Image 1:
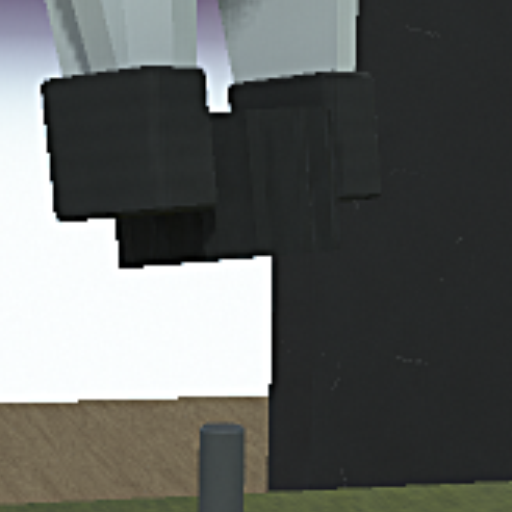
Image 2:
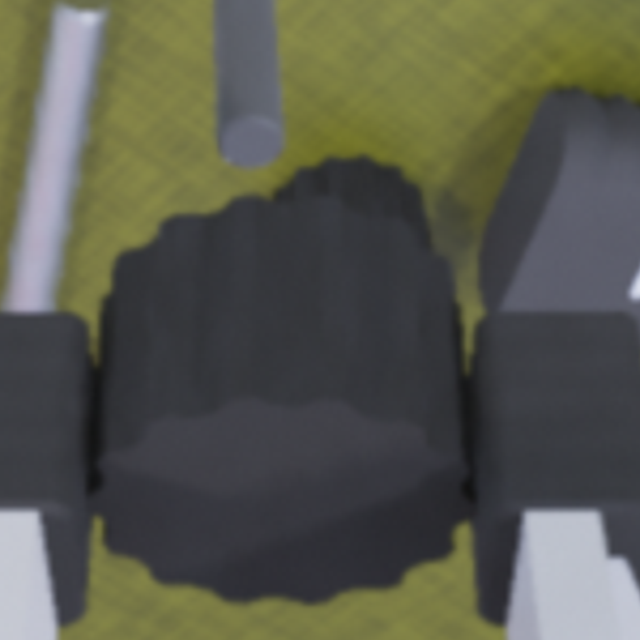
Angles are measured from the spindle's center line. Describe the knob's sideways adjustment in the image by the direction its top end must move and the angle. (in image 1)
Right, 6.4°
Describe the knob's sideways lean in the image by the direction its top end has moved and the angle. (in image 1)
Left, 6.4°
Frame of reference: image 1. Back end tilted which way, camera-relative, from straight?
Away from the camera.
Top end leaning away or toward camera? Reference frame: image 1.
away
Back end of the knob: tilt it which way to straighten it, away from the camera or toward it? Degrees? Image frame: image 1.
Toward the camera, 7.1°
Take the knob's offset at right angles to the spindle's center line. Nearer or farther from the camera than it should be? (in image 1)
nearer
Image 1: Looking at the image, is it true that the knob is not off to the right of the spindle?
No
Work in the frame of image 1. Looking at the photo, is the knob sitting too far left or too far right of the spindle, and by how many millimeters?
Too far right, 0.7 mm
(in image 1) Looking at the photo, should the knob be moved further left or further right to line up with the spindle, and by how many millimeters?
Further left, 0.7 mm
